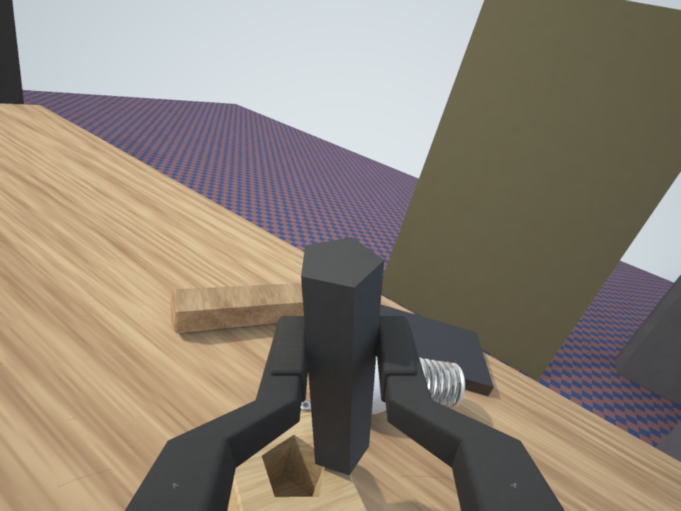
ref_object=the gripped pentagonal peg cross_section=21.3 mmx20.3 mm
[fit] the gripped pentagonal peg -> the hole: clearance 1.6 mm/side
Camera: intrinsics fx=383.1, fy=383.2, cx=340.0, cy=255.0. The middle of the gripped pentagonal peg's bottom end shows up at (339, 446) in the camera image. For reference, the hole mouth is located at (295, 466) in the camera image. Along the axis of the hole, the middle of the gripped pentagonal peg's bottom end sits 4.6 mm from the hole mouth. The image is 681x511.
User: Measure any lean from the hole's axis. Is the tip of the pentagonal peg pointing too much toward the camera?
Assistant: No
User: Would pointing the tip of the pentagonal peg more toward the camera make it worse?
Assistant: No
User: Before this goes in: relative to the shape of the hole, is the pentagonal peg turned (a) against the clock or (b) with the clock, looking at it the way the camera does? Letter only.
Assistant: b
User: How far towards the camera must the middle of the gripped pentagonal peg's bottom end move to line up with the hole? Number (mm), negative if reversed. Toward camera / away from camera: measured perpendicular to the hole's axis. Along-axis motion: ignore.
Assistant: 11.7
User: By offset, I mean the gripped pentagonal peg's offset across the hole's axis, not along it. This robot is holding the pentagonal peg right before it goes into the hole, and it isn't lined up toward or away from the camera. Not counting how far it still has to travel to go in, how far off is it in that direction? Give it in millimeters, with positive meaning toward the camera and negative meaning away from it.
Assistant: -11.7 mm
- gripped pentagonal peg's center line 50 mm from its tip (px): (339, 360)
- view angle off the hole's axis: 34°
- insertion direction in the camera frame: [-0.25, 0.86, 0.45]
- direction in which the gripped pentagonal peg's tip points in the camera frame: [0.00, 0.82, 0.58]
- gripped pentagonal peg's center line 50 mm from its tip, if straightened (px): (379, 348)
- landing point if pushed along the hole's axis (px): (336, 453)
